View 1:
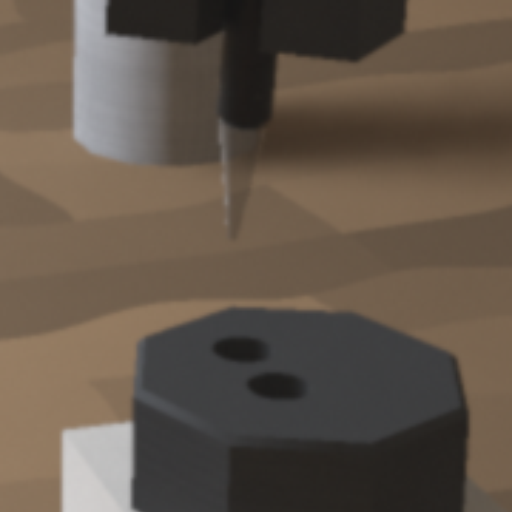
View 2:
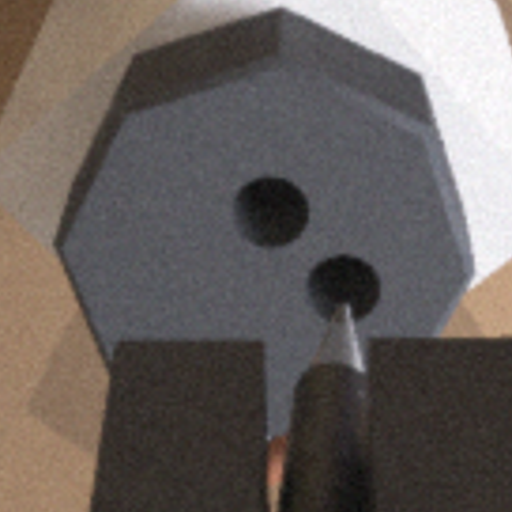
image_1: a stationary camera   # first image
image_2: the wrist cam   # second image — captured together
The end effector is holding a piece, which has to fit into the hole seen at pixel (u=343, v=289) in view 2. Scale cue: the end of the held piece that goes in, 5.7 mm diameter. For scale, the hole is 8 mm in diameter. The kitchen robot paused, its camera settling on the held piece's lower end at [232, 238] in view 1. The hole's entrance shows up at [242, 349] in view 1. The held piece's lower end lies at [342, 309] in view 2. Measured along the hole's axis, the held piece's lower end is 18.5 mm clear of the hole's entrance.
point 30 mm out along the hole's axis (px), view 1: [249, 136]
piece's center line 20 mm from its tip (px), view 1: [245, 91]
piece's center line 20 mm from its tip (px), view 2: [331, 416]
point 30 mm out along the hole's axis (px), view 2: [347, 436]
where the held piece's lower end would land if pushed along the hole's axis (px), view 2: [340, 229]
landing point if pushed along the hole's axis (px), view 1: [228, 370]
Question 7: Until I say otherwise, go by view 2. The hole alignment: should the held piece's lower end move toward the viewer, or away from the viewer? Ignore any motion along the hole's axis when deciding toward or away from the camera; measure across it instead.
away
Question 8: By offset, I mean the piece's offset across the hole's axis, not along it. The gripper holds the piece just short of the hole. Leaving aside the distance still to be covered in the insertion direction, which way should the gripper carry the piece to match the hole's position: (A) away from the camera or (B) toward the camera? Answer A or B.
A
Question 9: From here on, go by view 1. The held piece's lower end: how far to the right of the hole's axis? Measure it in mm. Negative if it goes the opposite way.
-2
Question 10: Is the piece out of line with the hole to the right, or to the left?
left
